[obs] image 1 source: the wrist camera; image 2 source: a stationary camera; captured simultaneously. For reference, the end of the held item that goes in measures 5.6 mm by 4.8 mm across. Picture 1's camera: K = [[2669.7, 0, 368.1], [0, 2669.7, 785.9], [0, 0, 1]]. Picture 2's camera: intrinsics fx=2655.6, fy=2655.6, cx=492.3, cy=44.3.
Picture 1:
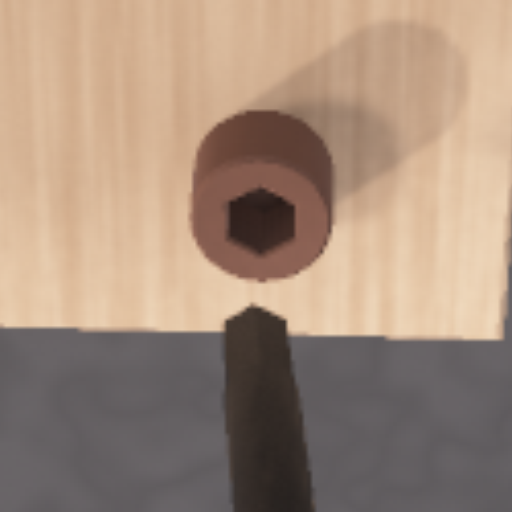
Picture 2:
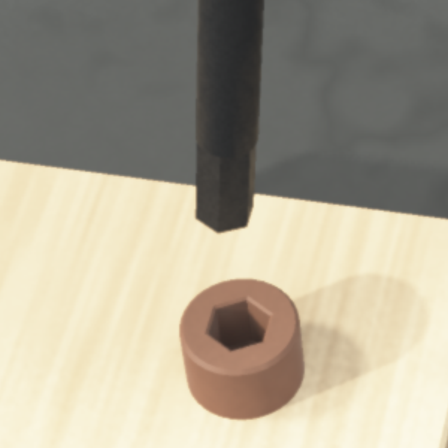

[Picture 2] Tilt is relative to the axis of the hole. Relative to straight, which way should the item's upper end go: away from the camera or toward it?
Its upper end should go toward the camera.
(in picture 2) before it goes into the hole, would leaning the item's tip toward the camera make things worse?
yes
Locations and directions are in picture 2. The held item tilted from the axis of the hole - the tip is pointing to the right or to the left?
Left
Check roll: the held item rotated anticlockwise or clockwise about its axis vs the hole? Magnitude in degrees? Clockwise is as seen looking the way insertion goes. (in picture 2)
Anticlockwise, 2 degrees
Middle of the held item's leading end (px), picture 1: x=254, y=335
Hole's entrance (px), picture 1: x=261, y=222
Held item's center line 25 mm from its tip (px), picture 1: x=273, y=502
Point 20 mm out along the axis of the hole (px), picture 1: x=253, y=362
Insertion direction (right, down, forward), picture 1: [0.00, -0.68, 0.74]
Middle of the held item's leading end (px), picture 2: x=224, y=214
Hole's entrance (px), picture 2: x=239, y=323
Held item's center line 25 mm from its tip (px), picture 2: x=230, y=8
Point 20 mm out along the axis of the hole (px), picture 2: x=221, y=189
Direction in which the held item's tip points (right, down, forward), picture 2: [-0.09, 0.74, 0.66]
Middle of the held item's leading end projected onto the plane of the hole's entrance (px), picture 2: x=239, y=323
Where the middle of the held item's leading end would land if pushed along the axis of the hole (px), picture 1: x=261, y=222
